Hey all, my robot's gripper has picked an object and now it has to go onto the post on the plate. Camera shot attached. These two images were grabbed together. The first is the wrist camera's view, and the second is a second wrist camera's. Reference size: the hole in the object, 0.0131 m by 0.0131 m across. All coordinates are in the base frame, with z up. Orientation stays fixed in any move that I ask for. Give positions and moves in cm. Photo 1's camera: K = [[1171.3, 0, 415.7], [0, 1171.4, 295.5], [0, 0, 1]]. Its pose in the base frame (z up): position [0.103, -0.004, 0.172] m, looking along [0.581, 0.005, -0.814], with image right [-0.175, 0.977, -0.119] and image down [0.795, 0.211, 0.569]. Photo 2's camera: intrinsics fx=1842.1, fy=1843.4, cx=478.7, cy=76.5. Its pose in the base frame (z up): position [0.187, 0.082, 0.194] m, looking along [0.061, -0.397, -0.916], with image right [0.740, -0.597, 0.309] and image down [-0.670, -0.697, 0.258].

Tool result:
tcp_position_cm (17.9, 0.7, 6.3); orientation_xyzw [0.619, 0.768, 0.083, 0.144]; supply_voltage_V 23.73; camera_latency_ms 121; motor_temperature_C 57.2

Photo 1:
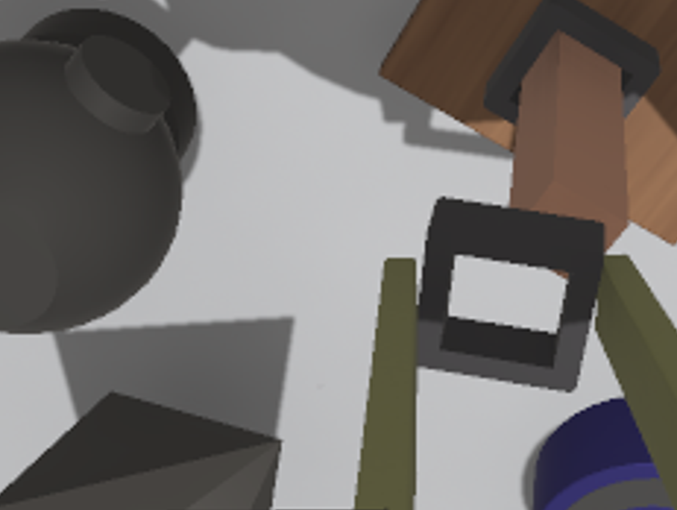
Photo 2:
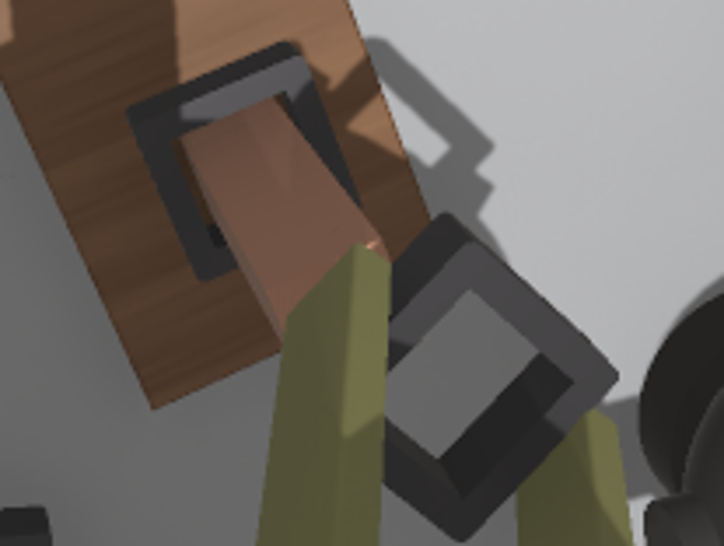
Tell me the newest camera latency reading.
121 ms

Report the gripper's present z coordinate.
6.3
